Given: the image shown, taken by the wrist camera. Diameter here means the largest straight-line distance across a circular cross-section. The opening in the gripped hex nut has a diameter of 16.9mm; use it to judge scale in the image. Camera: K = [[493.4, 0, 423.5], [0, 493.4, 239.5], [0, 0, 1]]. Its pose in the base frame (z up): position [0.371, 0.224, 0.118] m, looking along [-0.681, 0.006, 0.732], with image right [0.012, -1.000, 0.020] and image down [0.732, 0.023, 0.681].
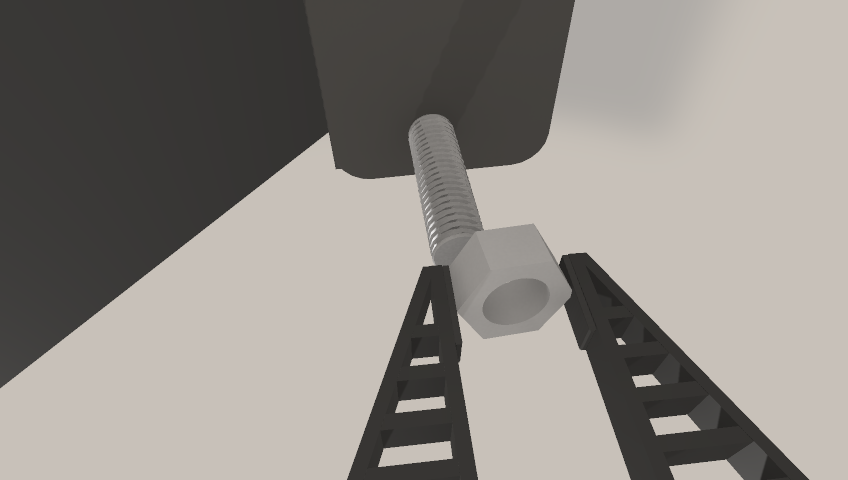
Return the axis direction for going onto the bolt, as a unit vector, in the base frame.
[-0.99, 0.12, 0.00]

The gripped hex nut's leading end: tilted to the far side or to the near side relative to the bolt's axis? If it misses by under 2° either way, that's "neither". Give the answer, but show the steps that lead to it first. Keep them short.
If it were straight, the gripped hex nut would be seen about 52° from end-on
It's seen about 49° from end-on
Its tail end leans 52 - 49 = 3° to the near side, so its leading end points to the far side
Answer: far side

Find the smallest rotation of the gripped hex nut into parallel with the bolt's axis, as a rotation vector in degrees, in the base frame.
[-1, -4, 3]

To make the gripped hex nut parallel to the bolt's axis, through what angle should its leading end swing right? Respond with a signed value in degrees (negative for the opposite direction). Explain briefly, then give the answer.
Leading end at (500, 263)
10 mm back along its center line: (511, 291)
If it were straight, that would be at (509, 293)
The difference has a component of 2.7 px right
At about 4.06 px/mm, that's 2.7 / 4.06 = 0.7 mm
Its tail end leans asin(0.7 / 10) = 4° that way, so its leading end points left
Answer: 4

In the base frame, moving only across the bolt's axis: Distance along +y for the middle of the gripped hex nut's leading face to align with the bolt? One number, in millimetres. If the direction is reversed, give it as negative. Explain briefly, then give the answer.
Move right ≈ -9.3 mm, along [-0.12, -0.96, -0.24]
Move to the far side ≈ -2.9 mm, along [-0.03, -0.23, 0.97]
y: -9.3 × -0.96 + -2.9 × -0.23 = 9.6 mm
Answer: 9.6

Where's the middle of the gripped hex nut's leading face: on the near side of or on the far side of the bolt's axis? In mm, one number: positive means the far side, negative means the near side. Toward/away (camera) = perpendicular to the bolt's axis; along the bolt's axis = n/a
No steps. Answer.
2.9

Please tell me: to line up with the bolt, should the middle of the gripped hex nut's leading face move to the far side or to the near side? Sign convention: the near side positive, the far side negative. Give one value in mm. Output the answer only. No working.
2.9

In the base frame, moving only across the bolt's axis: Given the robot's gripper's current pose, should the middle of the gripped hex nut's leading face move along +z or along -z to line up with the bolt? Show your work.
Move right ≈ -9.3 mm, along [-0.12, -0.96, -0.24]
Move to the far side ≈ -2.9 mm, along [-0.03, -0.23, 0.97]
z: -9.3 × -0.24 + -2.9 × 0.97 = -0.6 mm
Answer: -z
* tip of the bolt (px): (460, 255)
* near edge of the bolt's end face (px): (455, 238)
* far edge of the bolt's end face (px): (466, 271)
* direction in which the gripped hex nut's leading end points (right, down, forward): [-0.18, -0.66, 0.73]
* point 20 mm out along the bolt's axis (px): (476, 318)
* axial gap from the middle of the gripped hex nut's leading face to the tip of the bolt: 3.7 mm
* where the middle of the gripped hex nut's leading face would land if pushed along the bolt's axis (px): (496, 252)
